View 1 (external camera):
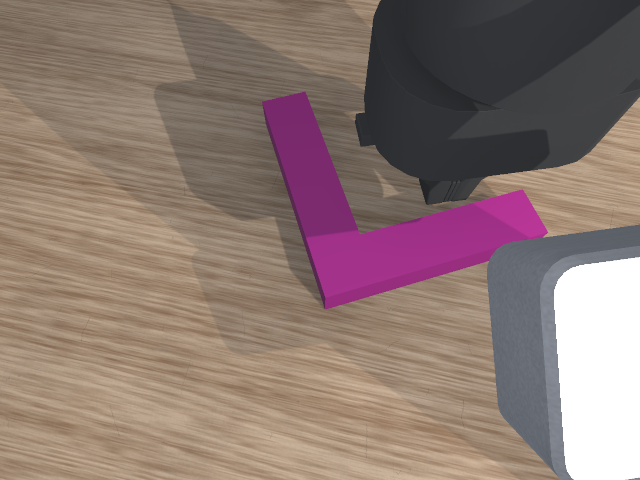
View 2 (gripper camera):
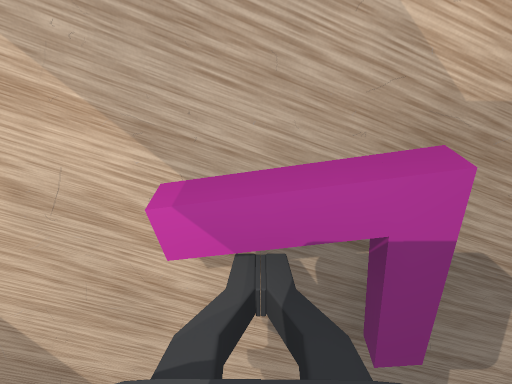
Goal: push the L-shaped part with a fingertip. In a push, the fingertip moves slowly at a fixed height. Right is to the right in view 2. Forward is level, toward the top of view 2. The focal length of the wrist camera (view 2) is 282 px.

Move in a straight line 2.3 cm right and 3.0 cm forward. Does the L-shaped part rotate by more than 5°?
Yes

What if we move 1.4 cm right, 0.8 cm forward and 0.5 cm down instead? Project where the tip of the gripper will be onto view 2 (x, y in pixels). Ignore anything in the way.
(296, 242)

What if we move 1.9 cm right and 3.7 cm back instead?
(301, 324)

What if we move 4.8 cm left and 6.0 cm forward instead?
(92, 114)

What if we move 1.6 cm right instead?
(300, 267)

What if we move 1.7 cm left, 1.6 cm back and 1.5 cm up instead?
(216, 327)
